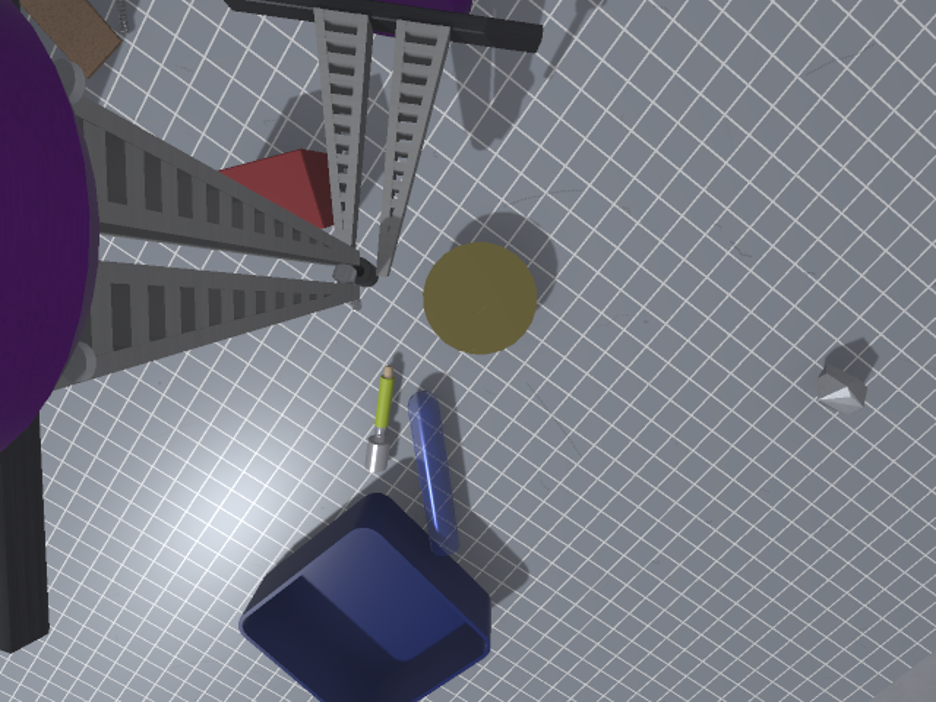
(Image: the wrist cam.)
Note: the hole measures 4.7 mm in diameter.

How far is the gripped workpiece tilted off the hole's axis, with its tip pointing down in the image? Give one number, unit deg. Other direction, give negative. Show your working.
Tip at (356, 305)
30 mm back along its center line: (344, 273)
If it were straight, that would be at (343, 305)
The difference has a component of 31.6 px up in the image
At about 3.38 px/mm, that's 31.6 / 3.38 = 9.3 mm
Its rear end leans asin(9.3 / 30) = 18° that way, so its tip points down in the image
=> 18
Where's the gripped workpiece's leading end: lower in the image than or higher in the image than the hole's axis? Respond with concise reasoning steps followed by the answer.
Tip at (356, 305), hole at (357, 270)
Gap along the axis ≈ 9.7 mm
Pushed straight in, it lands at (360, 305)
Its miss has a component of 35.1 px down in the image
Scale that way ≈ 2.73 px/mm
Offset = 35.1 / 2.73 = 12.9 mm
=> lower
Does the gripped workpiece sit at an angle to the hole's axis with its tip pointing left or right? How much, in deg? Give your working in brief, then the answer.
Tip at (356, 305)
30 mm back along its center line: (344, 273)
If it were straight, that would be at (343, 305)
The difference has a component of 1.0 px right
At about 3.41 px/mm, that's 1.0 / 3.41 = 0.3 mm
Its rear end leans asin(0.3 / 30) = 1° that way, so its tip points left
=> 1 degree left
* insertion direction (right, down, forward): [-0.07, -0.08, 0.99]
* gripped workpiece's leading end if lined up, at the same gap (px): (354, 268)
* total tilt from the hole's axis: 18 degrees
